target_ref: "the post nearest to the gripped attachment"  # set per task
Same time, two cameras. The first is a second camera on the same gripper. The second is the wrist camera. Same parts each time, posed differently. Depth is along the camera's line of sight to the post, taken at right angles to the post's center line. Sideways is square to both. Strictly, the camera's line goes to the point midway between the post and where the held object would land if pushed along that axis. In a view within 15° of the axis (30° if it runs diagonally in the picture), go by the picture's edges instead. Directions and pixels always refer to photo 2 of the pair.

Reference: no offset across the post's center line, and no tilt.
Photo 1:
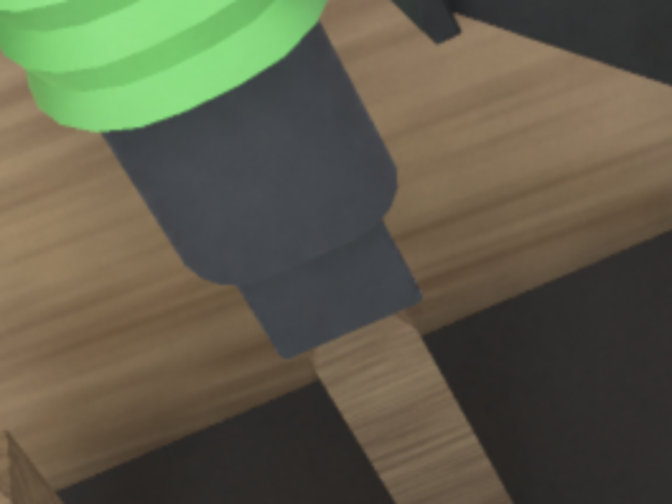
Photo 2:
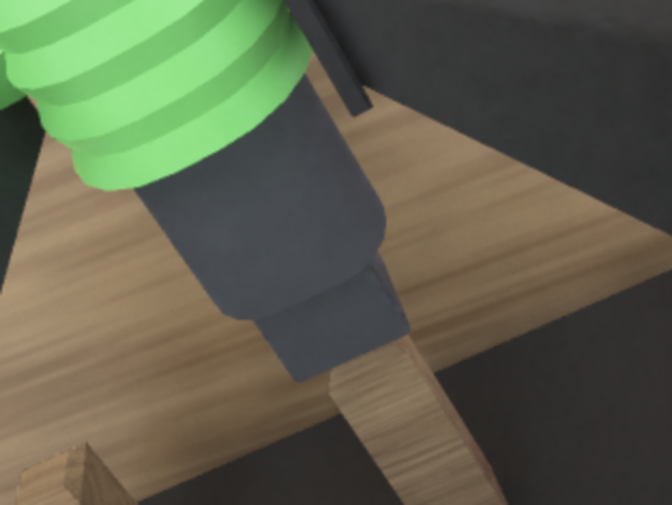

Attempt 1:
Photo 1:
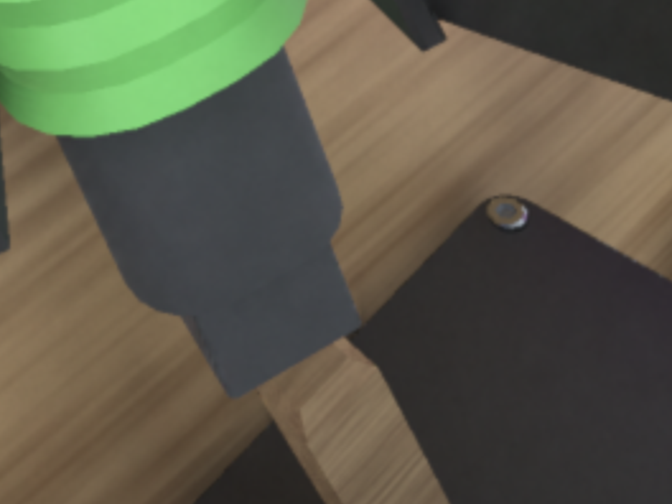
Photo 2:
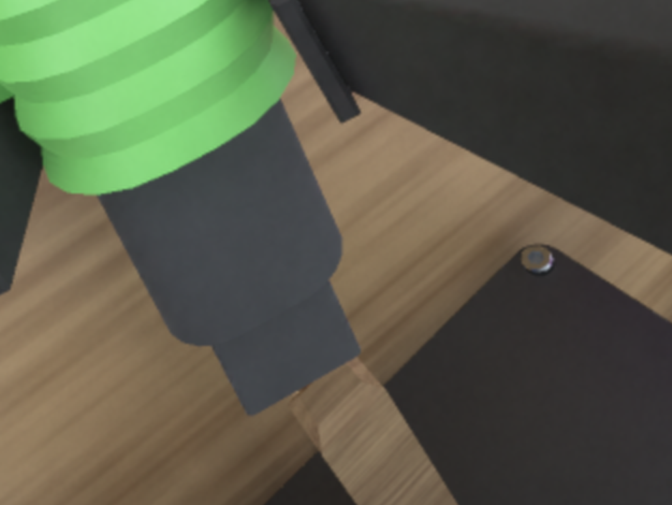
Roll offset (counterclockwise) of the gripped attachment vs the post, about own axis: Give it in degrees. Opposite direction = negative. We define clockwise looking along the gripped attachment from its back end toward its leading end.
-10
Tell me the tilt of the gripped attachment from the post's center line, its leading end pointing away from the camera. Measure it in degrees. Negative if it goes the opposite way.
-4
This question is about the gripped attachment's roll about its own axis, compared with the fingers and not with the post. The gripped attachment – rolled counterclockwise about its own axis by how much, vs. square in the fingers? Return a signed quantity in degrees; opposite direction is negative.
+12
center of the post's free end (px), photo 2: (329, 389)

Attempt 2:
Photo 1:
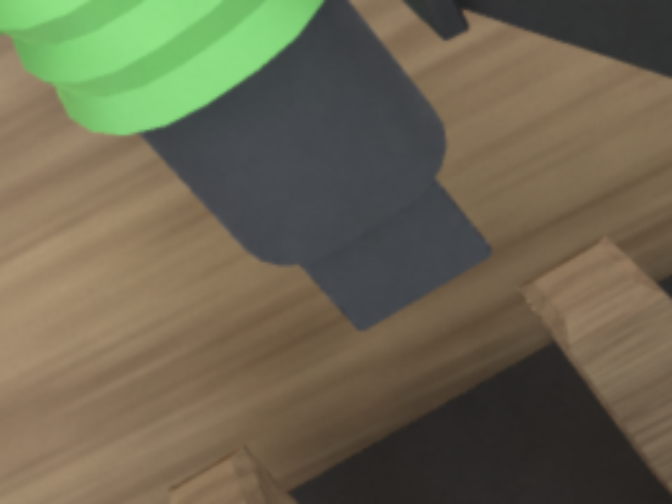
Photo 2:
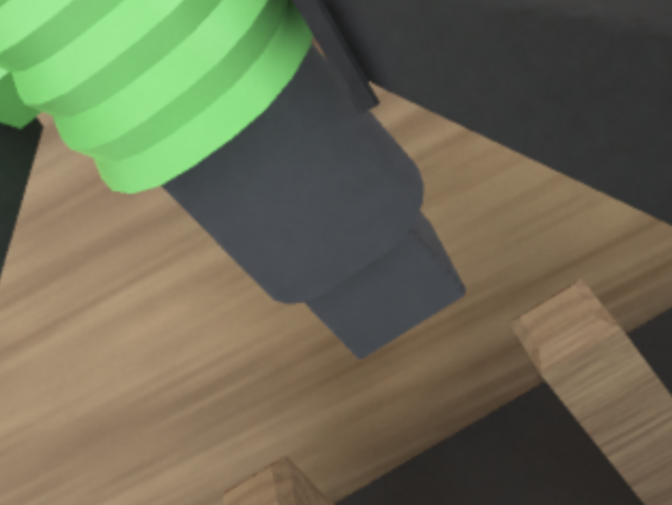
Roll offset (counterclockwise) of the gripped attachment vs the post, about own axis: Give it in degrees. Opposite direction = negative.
-2
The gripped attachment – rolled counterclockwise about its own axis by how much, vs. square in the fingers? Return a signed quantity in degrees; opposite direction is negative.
0
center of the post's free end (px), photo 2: (555, 316)
